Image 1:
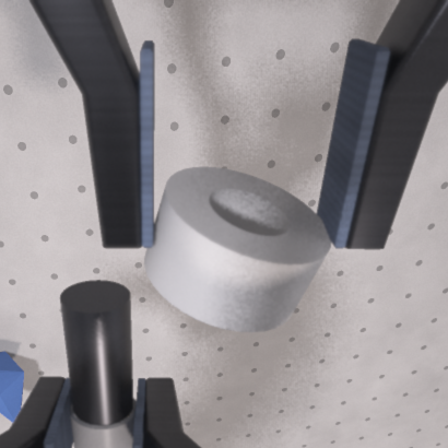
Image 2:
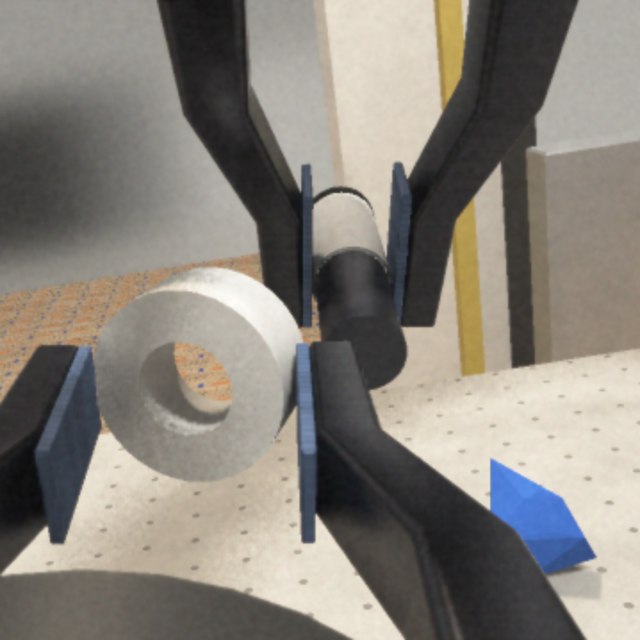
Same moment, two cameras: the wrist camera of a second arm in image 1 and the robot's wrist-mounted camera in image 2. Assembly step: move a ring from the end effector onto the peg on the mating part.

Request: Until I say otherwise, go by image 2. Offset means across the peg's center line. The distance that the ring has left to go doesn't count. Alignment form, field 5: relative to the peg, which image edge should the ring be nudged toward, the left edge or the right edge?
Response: Right edge
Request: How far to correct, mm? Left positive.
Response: -28.0 mm
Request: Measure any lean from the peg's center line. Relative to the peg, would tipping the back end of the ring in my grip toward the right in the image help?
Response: Yes
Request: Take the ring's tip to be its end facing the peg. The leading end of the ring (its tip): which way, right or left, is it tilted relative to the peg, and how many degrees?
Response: Right, 15°
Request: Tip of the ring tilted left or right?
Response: Right
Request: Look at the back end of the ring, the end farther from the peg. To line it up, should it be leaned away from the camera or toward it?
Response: Away
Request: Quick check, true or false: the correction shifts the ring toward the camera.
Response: False
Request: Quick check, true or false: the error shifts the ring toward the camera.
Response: True
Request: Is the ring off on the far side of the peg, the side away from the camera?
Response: No
